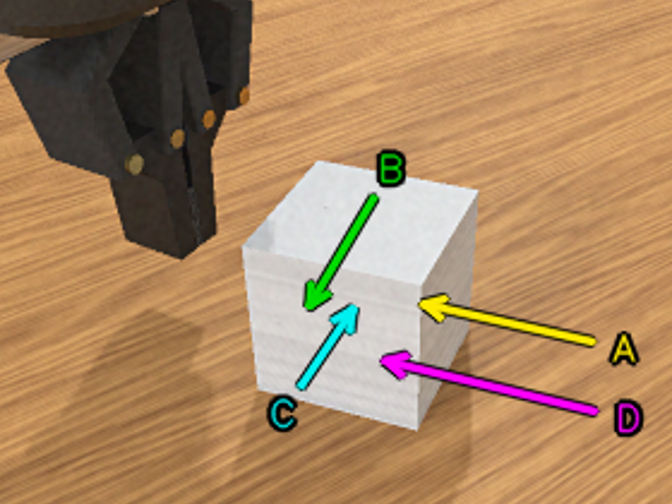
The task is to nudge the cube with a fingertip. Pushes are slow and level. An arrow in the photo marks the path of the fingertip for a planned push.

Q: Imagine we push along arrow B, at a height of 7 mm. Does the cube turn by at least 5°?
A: Yes
